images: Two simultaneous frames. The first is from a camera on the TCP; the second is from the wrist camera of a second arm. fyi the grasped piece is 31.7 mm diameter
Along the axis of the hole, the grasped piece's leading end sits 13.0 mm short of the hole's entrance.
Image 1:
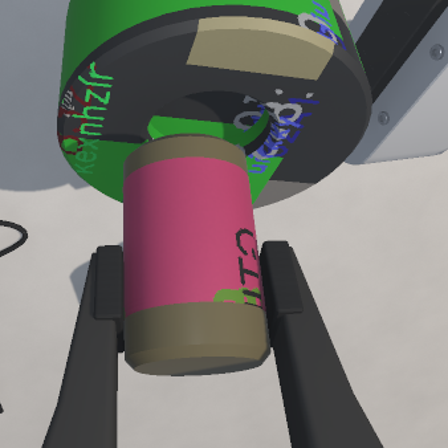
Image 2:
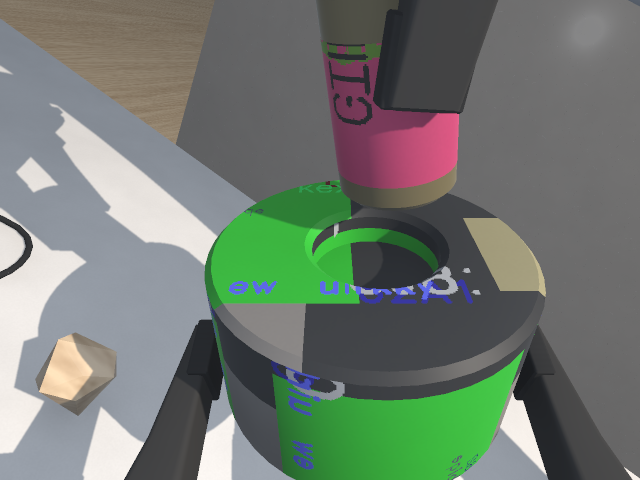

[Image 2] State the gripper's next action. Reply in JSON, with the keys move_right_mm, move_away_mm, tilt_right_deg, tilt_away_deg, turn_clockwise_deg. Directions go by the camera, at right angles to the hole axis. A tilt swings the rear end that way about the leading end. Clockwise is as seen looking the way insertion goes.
{"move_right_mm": -4.4, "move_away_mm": -10.7, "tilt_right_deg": 7, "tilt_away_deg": 3, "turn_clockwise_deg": 0}
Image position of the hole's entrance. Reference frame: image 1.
[209, 137]
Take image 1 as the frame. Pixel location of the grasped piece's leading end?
[184, 159]
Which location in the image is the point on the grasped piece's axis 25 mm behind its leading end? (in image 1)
[190, 253]
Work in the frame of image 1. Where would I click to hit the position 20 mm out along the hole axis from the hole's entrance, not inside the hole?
[216, 197]
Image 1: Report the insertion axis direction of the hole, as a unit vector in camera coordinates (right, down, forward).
[-0.04, -0.79, 0.61]
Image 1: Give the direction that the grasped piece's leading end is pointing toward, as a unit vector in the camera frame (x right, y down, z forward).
[-0.04, -0.86, 0.50]
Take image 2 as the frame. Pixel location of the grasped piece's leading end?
[397, 184]
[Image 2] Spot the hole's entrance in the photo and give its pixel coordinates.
[376, 243]
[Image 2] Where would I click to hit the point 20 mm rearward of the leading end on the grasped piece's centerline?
[393, 114]
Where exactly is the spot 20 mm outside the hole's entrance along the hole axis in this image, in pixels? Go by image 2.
[380, 176]
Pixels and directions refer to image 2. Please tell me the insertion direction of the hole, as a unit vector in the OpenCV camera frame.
[0.00, 0.83, 0.55]
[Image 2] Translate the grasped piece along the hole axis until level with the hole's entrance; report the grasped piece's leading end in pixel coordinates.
[393, 224]
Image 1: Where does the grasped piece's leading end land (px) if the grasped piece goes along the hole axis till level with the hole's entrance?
[180, 120]
